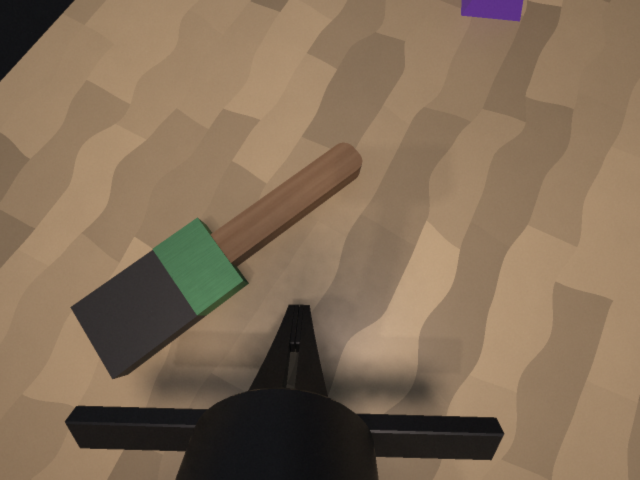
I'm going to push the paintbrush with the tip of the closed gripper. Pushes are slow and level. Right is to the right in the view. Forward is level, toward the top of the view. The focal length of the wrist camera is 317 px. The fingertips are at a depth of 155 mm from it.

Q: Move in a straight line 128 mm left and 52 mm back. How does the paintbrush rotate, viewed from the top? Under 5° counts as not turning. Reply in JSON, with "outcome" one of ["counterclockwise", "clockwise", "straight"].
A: {"outcome": "straight"}

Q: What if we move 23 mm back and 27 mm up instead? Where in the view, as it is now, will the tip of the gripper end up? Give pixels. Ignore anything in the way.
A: (294, 367)

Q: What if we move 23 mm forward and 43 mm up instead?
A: (293, 242)

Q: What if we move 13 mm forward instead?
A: (299, 282)
